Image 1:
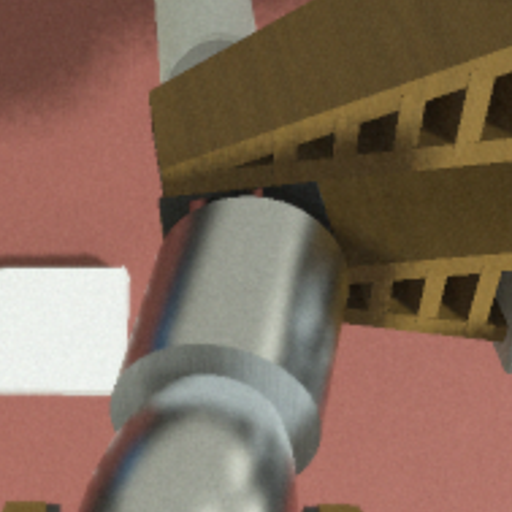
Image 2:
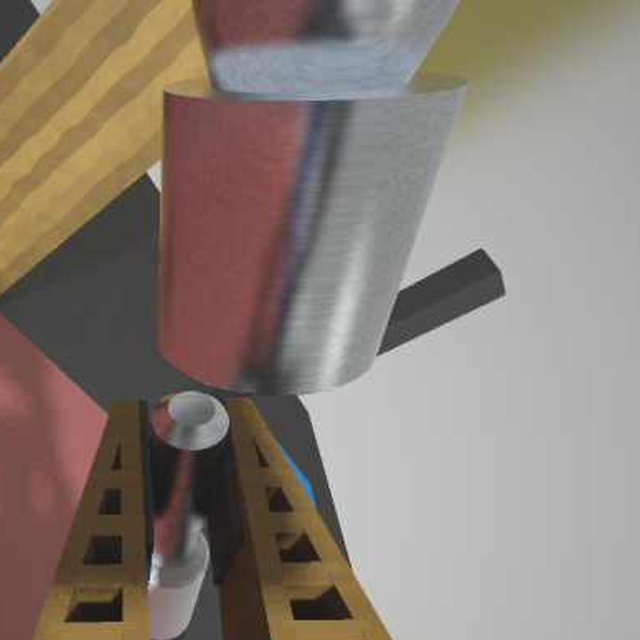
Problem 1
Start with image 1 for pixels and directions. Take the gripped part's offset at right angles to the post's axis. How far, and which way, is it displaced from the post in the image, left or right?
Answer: 2 mm right
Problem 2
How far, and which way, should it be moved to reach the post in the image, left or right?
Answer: 2 mm left
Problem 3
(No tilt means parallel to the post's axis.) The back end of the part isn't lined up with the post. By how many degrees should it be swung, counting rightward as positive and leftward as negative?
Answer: +15.0°
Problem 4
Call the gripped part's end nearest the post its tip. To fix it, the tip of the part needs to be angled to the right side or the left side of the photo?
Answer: It needs to be angled to the left side.
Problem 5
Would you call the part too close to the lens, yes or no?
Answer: Yes
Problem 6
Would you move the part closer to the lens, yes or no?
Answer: No
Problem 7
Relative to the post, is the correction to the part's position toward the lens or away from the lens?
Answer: Away from the lens
